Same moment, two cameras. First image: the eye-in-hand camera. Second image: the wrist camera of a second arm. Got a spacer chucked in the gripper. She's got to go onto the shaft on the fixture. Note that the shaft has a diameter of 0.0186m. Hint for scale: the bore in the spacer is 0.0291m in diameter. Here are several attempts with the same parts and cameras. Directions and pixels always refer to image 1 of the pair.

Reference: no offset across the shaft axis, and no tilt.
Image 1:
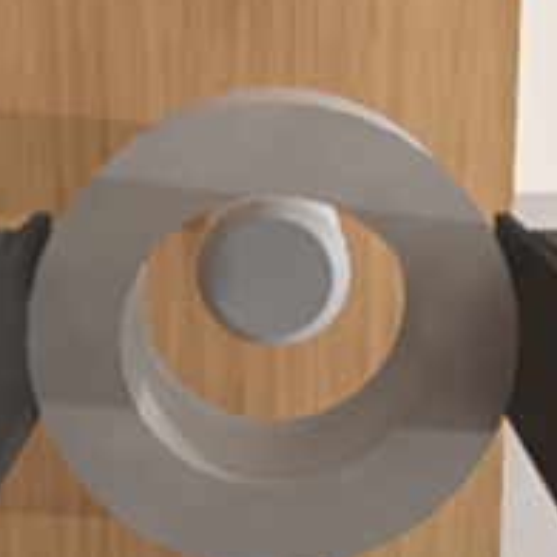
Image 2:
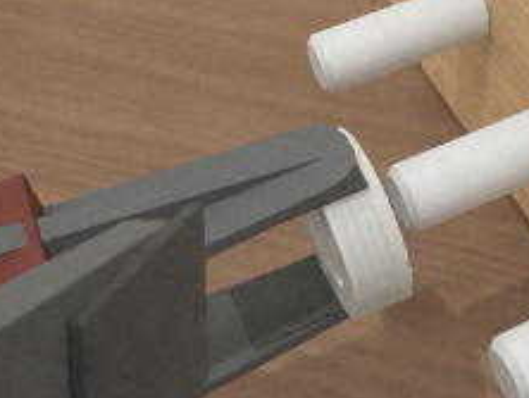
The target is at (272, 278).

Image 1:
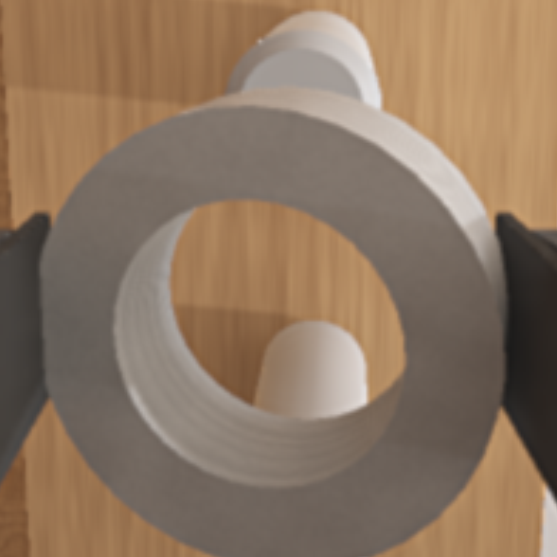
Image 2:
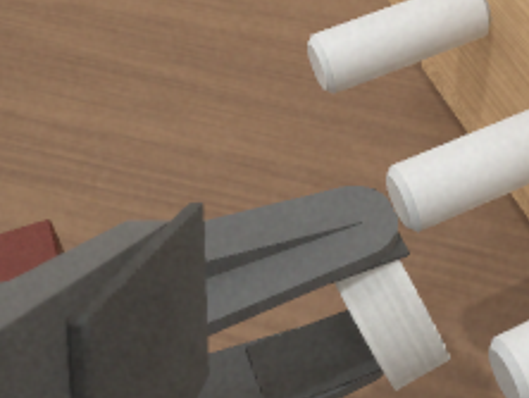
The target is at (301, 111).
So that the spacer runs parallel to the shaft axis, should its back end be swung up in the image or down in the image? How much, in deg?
0°
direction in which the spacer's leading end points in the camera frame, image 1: [0.27, -0.17, 0.95]

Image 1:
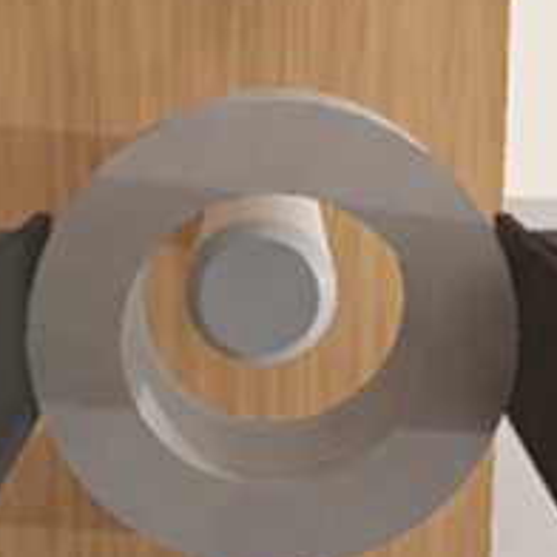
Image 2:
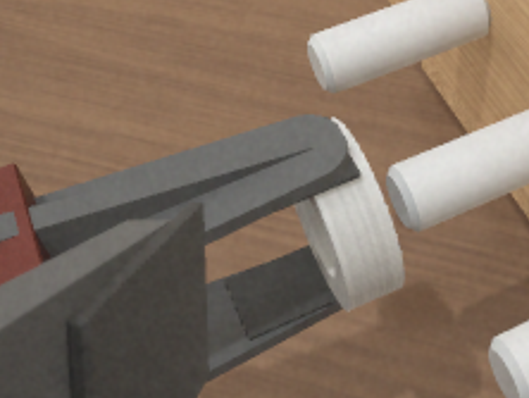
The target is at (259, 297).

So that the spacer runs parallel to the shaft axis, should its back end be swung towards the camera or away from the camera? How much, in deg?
0°
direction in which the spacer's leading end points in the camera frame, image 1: [0.00, -0.14, 0.99]

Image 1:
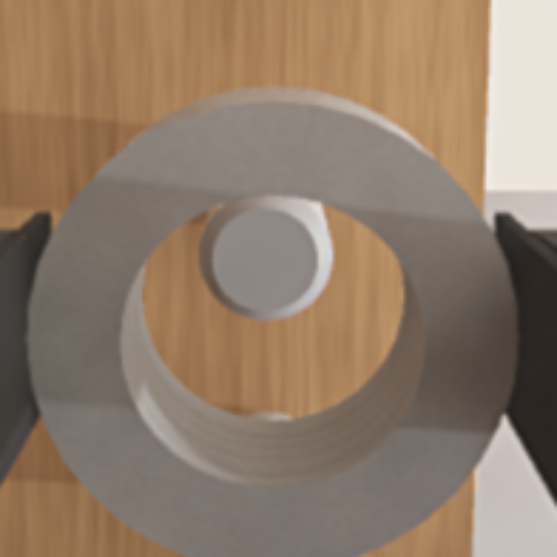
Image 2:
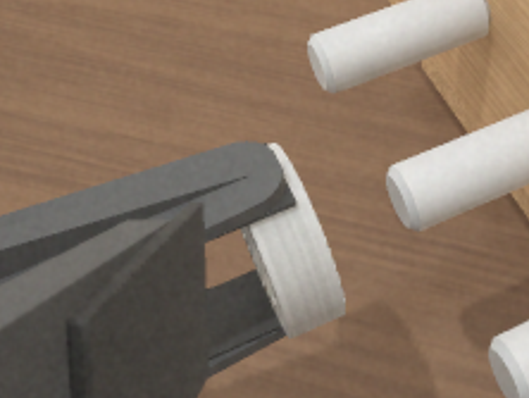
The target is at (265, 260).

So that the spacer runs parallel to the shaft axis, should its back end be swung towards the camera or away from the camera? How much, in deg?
0°
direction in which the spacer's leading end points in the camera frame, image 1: [0.00, -0.15, 0.99]

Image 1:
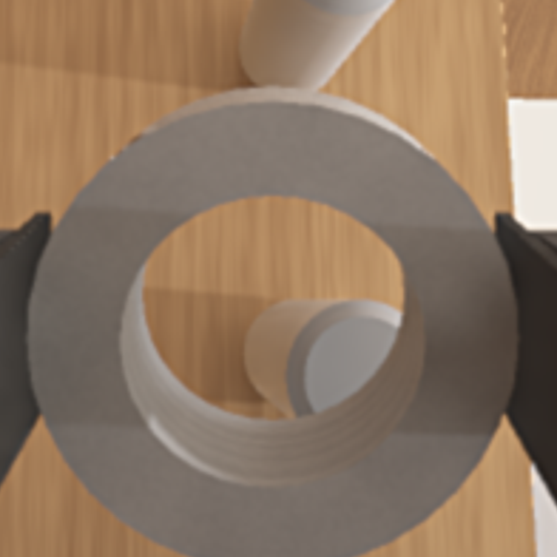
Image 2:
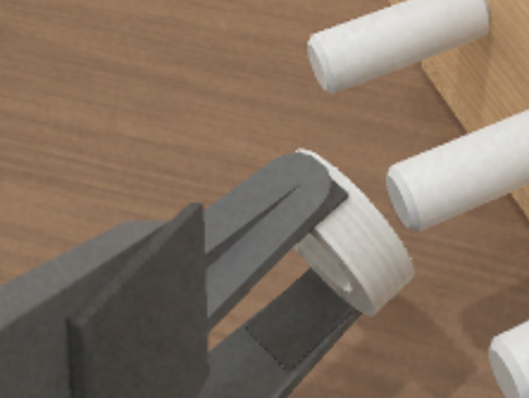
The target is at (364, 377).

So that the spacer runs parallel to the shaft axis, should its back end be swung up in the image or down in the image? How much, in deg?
up, 18°
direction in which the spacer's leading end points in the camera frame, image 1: [0.00, -0.15, 0.99]
